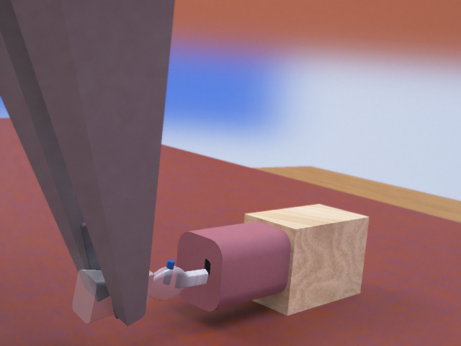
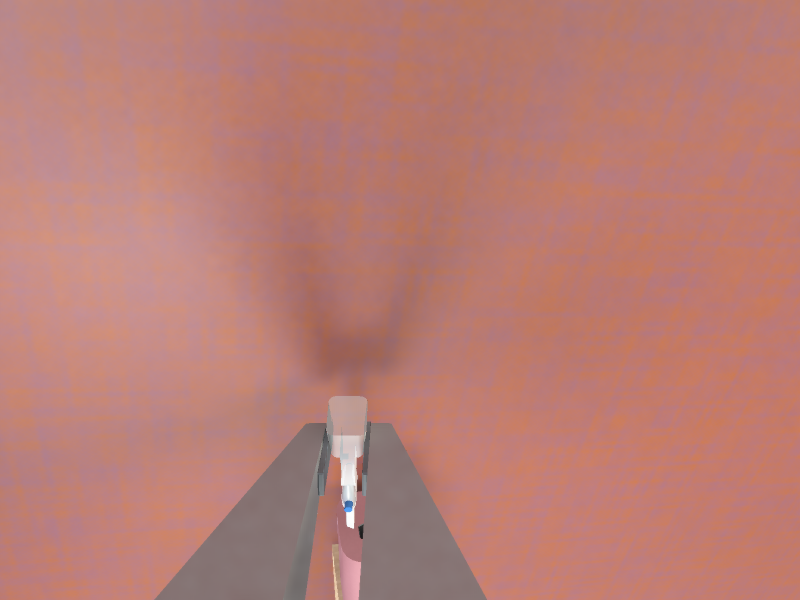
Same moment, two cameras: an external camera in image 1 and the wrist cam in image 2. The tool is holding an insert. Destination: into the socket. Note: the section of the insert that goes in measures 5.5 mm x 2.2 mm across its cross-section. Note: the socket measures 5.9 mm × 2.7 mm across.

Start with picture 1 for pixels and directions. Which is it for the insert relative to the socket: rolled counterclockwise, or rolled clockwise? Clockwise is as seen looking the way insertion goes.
Clockwise
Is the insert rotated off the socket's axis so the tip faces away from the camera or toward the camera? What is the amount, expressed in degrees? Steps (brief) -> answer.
Tip at (205, 277)
30 mm back along its center line: (132, 288)
If it were straight, that would be at (132, 293)
The difference has a component of 1.1 px toward the camera
At about 1.83 px/mm, that's 1.1 / 1.83 = 0.6 mm
Its back end leans asin(0.6 / 30) = 1° that way, so its tip points away from the camera
So: 1° away
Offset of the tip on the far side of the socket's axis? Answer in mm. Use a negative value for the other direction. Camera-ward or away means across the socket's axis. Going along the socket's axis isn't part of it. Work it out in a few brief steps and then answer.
Picture 1: tip at (205, 277), socket at (207, 268)
Picture 2: tip at (350, 520), socket at (363, 531)
Let g be the gap along the axis, d the offset away from picture 1's camera, and s the offset downward in picture 1
s ≈ 2.9 mm
In picture 1 it looks 1.2 mm out along the axis: 0.76 g + 0.65 d - 0.01 s = 1.2
In picture 2 it looks -3.9 mm across the axis (right is positive): 0.86 d - 0.51 s = -3.9
Solving: g = 4.0 mm, d = -2.8 mm
So: -2.8
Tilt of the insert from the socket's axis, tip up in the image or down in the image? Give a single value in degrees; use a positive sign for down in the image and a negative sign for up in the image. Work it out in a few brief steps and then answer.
Tip at (205, 277)
30 mm back along its center line: (132, 288)
If it were straight, that would be at (132, 293)
The difference has a component of 4.1 px up in the image
At about 3.29 px/mm, that's 4.1 / 3.29 = 1.2 mm
Its back end leans asin(1.2 / 30) = 2° that way, so its tip points down in the image
So: 2
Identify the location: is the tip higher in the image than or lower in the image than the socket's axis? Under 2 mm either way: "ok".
Lower
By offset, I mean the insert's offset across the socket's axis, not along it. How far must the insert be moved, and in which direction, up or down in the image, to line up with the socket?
2.9 mm up
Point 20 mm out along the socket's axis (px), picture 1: (161, 277)
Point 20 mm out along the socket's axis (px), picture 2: (362, 488)
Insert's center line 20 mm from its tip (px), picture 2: (349, 479)
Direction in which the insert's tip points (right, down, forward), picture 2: [-0.02, 0.78, 0.62]
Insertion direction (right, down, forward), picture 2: [-0.02, 0.81, 0.59]
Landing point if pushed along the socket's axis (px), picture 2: (351, 529)
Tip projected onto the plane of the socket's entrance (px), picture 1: (214, 275)
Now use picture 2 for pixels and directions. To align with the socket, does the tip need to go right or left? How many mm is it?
3.9 mm right
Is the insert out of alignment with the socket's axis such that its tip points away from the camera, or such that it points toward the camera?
Away
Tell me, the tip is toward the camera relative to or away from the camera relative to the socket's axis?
Away
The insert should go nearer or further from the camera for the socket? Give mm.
Nearer, 1.2 mm.
